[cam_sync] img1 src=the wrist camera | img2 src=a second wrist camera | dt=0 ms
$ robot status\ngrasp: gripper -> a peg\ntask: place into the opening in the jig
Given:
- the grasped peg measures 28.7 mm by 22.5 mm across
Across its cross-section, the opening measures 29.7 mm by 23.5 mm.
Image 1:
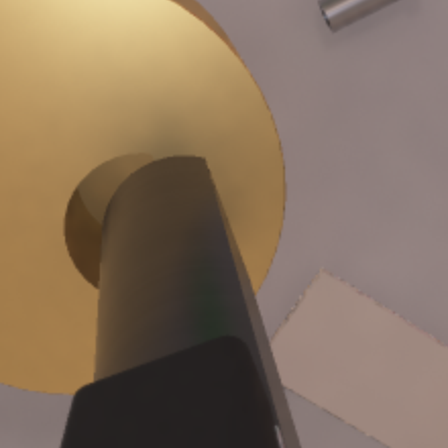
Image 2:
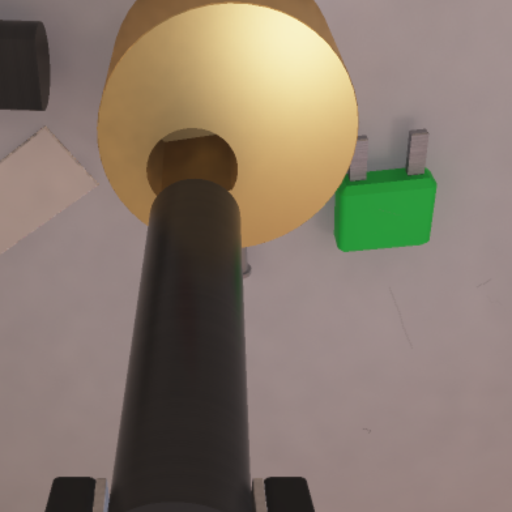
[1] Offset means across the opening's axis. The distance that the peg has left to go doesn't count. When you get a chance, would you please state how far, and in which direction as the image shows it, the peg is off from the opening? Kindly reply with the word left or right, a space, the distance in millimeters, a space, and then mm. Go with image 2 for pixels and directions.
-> right 1 mm
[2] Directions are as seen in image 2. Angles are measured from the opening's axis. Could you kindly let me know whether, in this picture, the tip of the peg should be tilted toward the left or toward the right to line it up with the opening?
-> The tip should be tilted toward the left.
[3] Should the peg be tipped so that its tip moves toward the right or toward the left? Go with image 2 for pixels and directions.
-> Its tip should move toward the left.
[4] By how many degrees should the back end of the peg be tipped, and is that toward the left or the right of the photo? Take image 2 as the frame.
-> 1.6°, toward the right.
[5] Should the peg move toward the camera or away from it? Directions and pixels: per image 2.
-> toward
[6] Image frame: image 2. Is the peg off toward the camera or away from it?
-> away
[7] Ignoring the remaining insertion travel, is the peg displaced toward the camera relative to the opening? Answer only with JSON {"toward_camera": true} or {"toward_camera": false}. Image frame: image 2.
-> {"toward_camera": false}
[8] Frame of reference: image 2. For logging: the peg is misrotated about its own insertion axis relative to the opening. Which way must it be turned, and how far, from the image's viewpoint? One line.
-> counterclockwise 9.3 degrees
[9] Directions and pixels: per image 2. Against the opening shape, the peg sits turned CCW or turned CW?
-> CW
